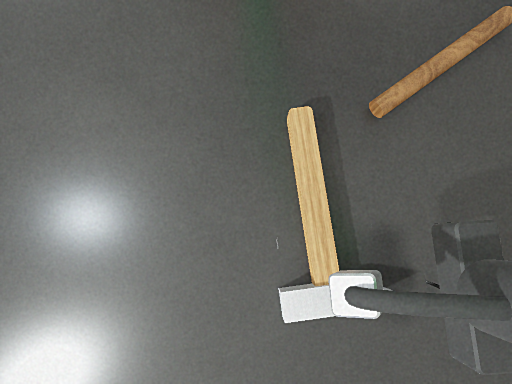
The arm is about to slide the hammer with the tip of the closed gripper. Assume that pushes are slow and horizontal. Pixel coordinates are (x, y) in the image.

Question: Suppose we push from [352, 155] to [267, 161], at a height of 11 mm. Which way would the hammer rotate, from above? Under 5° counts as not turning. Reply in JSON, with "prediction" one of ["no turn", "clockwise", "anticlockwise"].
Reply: {"prediction": "anticlockwise"}
